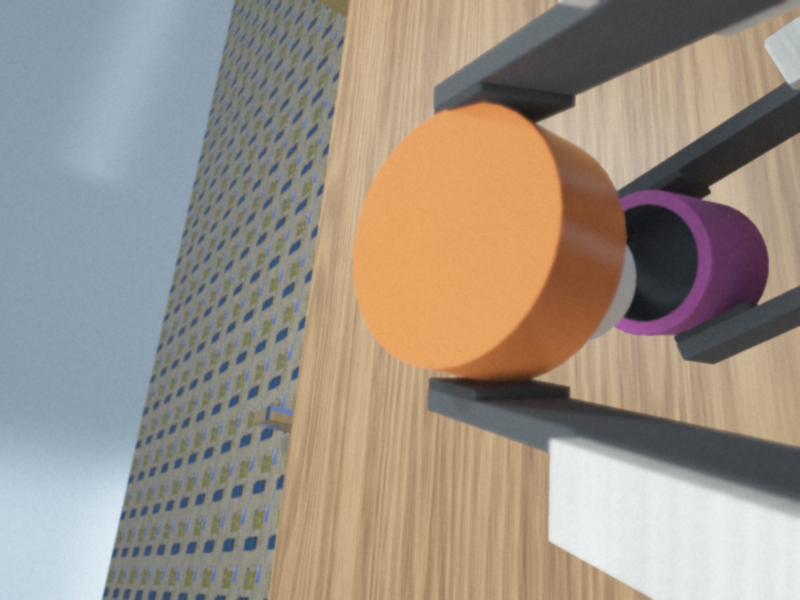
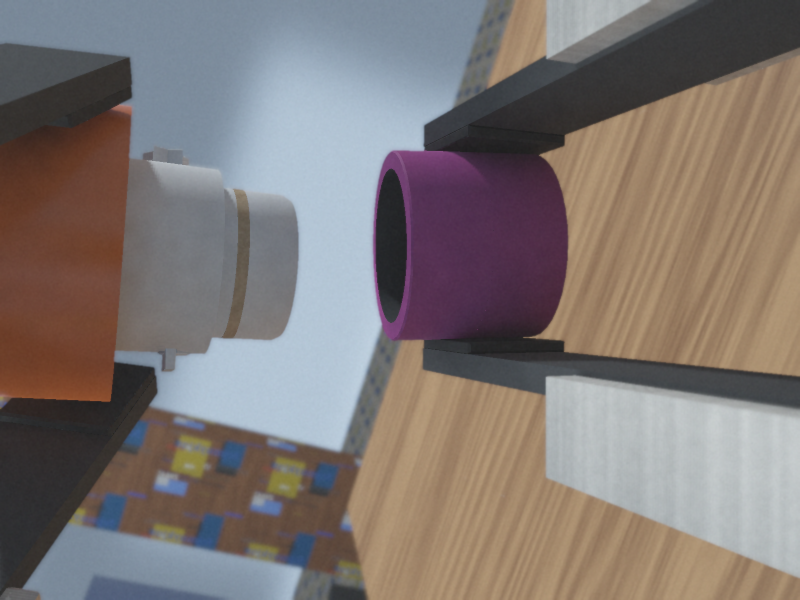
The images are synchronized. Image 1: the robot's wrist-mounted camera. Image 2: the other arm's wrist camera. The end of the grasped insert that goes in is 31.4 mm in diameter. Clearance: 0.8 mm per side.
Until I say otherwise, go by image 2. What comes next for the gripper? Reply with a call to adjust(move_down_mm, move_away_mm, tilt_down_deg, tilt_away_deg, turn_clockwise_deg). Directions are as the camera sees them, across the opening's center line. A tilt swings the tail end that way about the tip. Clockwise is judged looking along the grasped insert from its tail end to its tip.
adjust(-4.7, -5.8, 5, 9, 0)
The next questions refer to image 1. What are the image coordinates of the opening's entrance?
[642, 263]
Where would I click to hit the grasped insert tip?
[582, 284]
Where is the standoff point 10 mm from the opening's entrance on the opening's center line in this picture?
[621, 261]
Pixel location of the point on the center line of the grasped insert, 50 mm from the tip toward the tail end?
[461, 240]
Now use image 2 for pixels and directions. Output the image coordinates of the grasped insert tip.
[281, 268]
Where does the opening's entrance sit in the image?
[389, 246]
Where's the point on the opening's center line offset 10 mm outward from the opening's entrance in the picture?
[343, 246]
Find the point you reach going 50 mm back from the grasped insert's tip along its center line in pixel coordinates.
[22, 246]
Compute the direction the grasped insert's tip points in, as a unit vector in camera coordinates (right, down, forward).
[0.92, 0.07, 0.38]
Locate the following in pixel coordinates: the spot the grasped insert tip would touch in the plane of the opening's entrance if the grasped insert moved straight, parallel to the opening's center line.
[384, 267]
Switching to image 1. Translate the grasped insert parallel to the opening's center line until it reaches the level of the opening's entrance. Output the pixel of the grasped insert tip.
[632, 287]
